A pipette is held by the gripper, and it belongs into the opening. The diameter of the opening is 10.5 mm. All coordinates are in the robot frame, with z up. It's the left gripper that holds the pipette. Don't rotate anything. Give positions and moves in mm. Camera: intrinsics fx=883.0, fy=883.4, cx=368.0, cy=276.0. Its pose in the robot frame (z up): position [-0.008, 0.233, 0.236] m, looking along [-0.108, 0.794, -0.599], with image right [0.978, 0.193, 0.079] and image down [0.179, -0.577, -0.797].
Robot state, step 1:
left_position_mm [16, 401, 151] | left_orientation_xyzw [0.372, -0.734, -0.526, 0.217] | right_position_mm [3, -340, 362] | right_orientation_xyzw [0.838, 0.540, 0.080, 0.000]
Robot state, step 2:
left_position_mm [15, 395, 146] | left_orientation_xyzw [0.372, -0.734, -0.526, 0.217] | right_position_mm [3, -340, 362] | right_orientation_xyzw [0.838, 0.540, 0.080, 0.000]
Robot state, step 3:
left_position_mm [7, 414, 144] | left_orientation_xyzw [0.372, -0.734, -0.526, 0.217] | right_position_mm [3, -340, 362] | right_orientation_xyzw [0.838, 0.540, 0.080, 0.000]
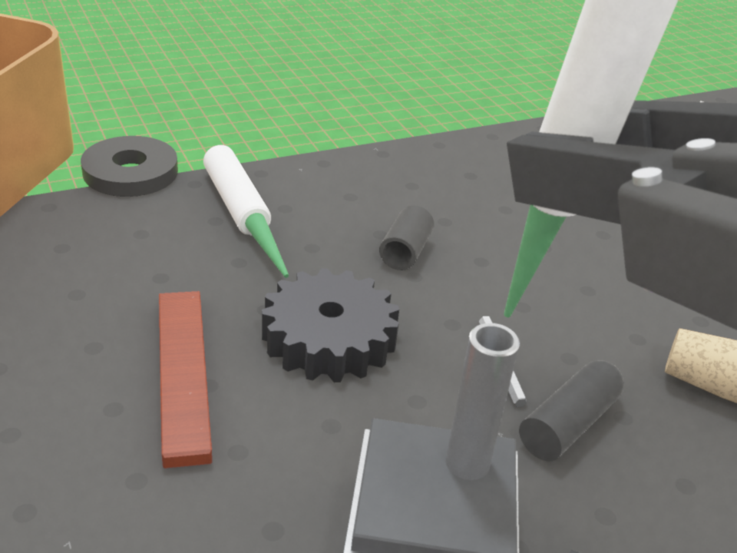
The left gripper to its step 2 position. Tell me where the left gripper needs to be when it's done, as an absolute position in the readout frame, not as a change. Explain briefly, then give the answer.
Now at [7, 414, 144]
Move by [8, -19, 2]
x: 7 + 8 = 15
y: 414 - 19 = 395
z: 144 + 2 = 146
Answer: [15, 395, 146]
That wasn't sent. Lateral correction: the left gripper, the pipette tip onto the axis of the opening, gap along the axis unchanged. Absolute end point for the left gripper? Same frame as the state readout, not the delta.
[5, 412, 144]
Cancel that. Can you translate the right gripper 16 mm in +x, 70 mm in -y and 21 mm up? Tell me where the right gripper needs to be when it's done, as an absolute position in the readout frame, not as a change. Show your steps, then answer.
Now at [3, -340, 362]
Move by [16, -70, 21]
x: 3 + 16 = 19
y: -340 - 70 = -410
z: 362 + 21 = 383
Answer: [19, -410, 383]
